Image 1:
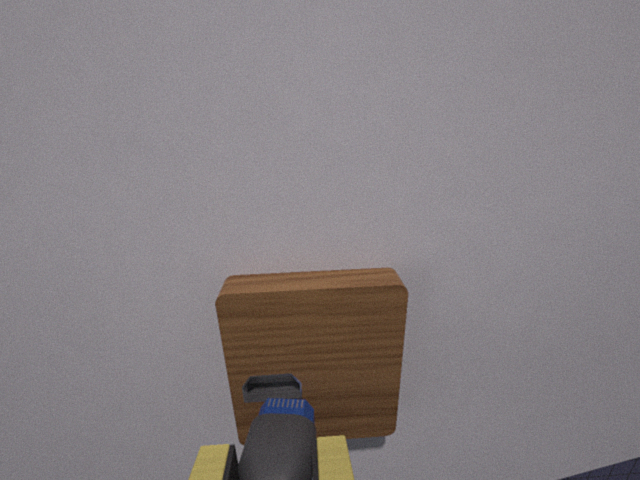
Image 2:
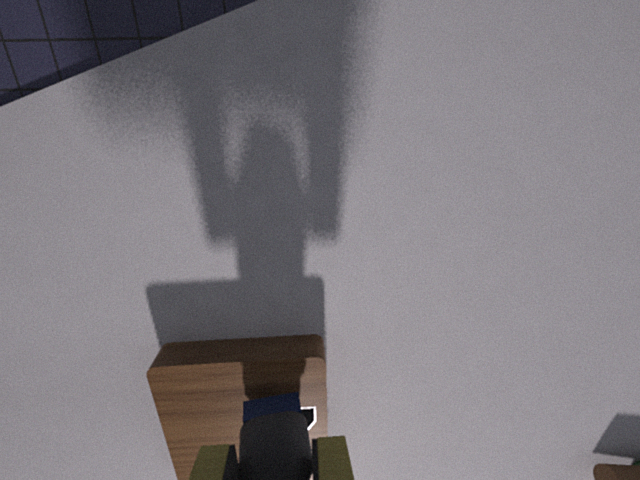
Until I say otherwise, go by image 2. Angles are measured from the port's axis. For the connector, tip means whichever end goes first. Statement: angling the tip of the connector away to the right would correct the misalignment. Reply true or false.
true
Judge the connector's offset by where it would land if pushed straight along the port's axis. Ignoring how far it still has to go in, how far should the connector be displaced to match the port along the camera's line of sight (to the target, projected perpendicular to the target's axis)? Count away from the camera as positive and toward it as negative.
+9.1 mm
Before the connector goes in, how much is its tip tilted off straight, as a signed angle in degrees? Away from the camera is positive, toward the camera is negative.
-3°
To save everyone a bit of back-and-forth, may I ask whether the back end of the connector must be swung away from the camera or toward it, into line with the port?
Toward
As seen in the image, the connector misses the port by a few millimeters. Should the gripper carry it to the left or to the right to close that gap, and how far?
To the right, 6.2 mm
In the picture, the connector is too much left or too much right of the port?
Too much left
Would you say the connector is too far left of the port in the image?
Yes
